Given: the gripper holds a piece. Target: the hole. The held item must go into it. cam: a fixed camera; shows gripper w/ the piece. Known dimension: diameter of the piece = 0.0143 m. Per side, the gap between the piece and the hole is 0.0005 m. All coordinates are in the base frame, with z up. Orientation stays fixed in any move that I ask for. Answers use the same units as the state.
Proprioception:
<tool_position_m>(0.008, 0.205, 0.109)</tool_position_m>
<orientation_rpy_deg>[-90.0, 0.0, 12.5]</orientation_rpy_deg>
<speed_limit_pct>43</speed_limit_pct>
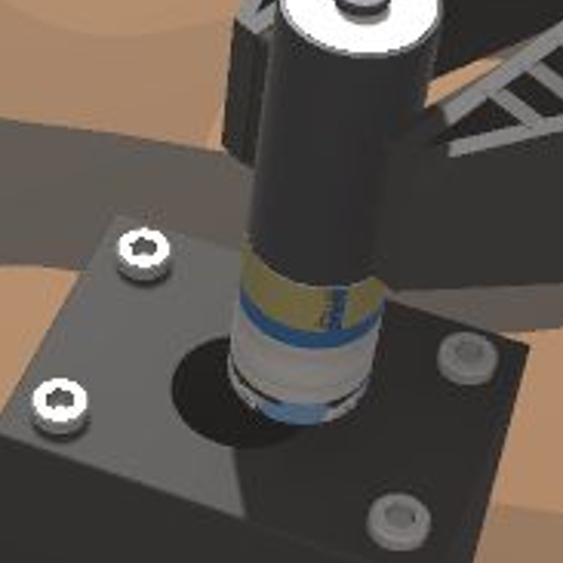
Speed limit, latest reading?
43%

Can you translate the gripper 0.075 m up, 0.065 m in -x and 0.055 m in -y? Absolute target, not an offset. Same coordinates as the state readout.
(-0.057, 0.150, 0.184)

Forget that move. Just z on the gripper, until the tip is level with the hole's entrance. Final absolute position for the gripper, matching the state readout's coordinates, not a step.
(0.008, 0.205, 0.103)
